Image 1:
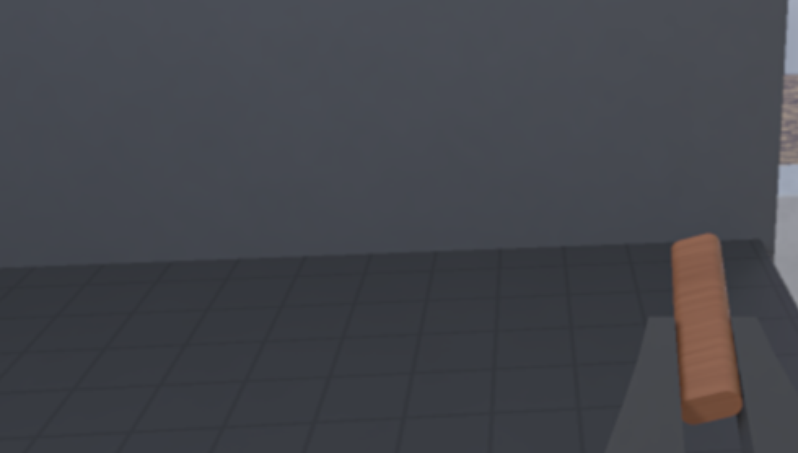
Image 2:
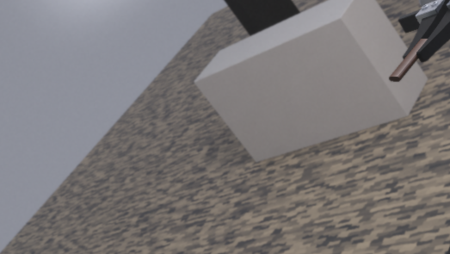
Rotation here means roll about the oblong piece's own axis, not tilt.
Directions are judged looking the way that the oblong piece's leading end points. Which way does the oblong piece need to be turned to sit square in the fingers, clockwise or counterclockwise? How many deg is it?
Clockwise, 17 degrees
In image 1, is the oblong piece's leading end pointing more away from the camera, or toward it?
Away
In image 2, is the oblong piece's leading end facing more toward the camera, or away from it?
Toward
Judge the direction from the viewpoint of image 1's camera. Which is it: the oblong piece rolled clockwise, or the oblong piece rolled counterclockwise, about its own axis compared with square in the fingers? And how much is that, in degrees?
Counterclockwise, 17 degrees
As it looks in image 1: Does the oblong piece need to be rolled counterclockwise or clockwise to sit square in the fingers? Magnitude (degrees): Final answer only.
Clockwise, 17 degrees
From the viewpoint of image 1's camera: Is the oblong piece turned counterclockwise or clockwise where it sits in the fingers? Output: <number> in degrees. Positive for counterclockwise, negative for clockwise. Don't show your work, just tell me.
+17
